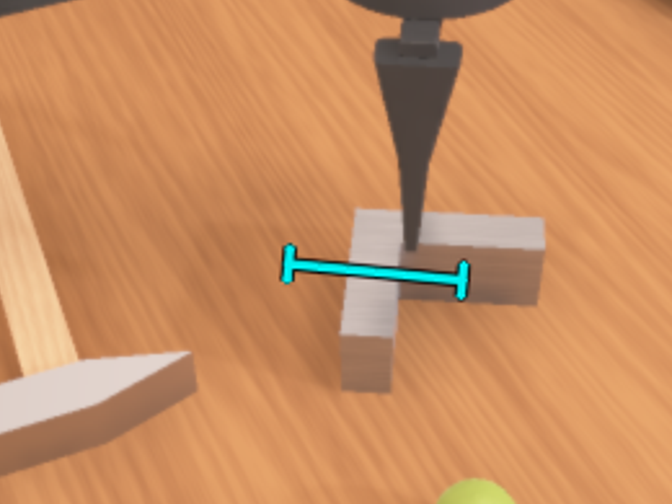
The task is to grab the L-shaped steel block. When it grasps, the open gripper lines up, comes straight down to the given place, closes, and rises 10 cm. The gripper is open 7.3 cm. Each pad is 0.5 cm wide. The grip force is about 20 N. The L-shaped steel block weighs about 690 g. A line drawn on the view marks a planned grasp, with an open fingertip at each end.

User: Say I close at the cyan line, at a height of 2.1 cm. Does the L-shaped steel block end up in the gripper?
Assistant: Yes
